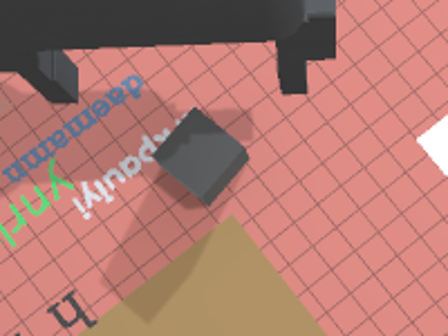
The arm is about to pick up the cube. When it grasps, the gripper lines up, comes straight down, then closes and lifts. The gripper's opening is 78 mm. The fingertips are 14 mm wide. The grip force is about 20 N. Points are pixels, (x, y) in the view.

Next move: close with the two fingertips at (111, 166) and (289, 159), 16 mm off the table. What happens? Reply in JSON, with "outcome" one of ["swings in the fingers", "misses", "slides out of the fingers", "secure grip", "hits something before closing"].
{"outcome": "secure grip"}
